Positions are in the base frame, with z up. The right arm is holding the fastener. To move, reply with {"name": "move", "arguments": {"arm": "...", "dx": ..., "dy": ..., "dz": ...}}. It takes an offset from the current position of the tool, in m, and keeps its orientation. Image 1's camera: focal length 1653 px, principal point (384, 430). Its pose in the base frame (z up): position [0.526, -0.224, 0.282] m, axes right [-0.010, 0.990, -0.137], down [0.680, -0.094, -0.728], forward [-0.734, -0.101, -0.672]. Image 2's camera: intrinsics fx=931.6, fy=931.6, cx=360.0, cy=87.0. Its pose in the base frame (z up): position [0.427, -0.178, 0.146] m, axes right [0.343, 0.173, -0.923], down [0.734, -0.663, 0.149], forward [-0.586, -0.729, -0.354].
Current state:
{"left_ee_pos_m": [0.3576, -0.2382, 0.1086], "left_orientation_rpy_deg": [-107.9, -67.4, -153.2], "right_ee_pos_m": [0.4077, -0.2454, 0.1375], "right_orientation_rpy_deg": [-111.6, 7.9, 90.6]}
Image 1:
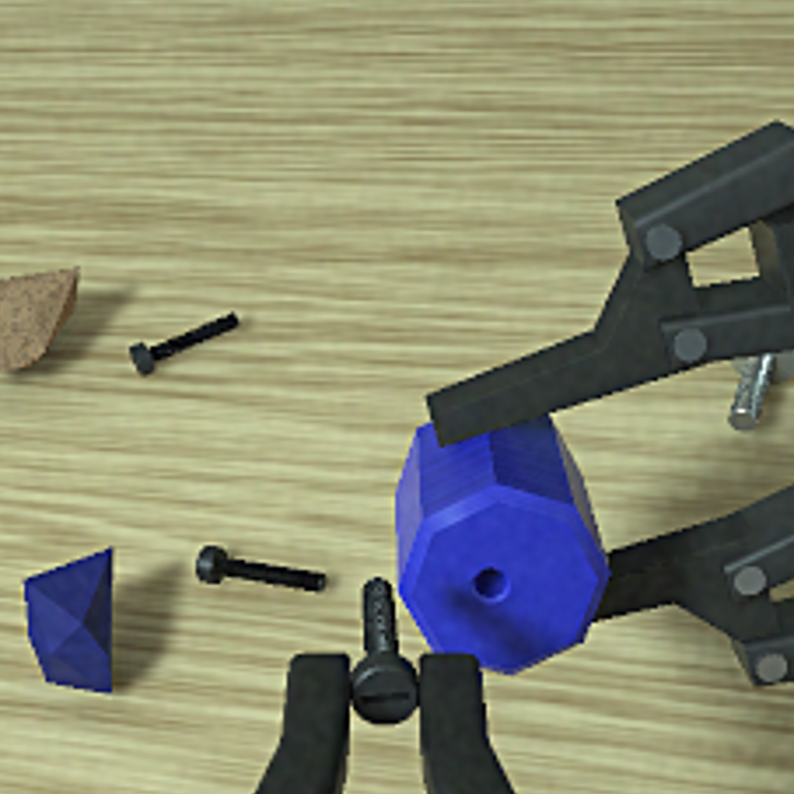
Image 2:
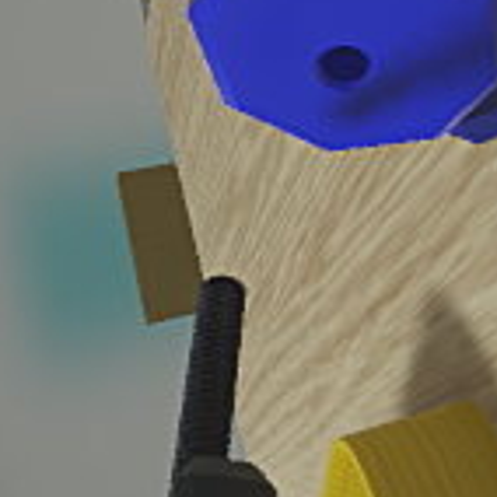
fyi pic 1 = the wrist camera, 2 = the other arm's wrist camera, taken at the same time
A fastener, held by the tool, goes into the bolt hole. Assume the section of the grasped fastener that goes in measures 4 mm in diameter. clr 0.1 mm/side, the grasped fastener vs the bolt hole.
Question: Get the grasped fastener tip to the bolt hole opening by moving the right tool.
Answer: {"name": "move", "arguments": {"arm": "right", "dx": -0.0105, "dy": 0.0132, "dz": -0.0124}}
